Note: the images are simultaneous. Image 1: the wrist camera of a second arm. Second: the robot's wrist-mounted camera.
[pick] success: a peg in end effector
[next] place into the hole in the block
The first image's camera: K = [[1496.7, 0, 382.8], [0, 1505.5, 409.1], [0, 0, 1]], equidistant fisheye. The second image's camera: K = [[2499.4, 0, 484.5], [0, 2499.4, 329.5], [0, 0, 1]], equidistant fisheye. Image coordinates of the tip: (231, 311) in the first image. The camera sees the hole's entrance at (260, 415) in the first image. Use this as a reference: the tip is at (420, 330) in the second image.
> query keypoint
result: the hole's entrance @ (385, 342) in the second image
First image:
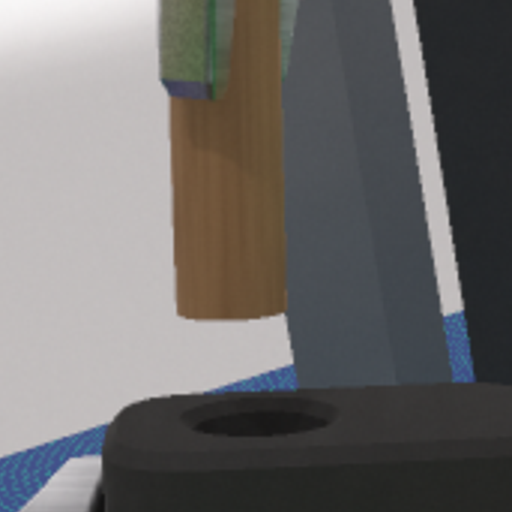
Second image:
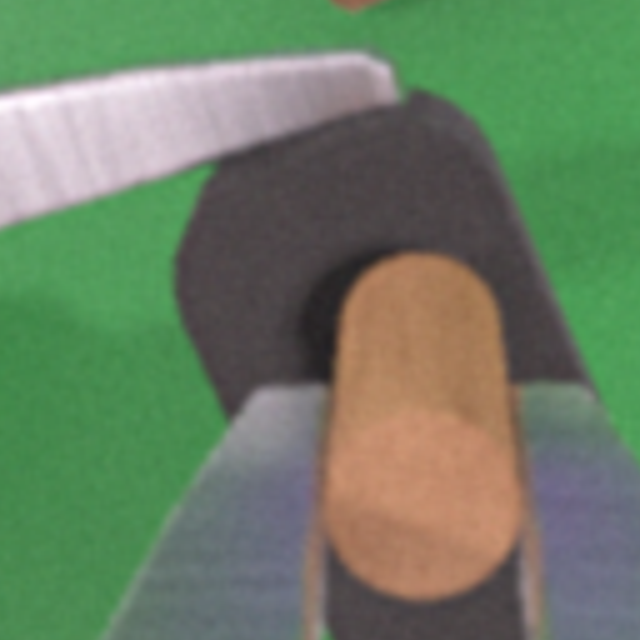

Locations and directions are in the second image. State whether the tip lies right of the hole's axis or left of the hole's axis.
Right
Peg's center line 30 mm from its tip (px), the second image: (422, 477)
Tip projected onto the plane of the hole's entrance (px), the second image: (420, 295)
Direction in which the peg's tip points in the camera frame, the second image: [-0.03, -0.26, 0.96]
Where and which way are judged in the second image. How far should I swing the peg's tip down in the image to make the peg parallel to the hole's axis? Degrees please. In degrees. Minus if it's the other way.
0
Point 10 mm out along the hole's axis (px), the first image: (256, 306)
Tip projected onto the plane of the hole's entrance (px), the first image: (235, 407)
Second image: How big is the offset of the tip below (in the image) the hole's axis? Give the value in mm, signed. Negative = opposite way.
-3.3
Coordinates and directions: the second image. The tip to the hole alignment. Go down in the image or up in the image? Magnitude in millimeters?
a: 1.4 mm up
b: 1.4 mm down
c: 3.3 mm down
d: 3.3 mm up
c
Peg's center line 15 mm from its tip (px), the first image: (226, 146)
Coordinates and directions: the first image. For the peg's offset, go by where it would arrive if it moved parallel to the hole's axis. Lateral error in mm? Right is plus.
-2.3 mm
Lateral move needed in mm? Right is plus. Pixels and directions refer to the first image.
2.3 mm
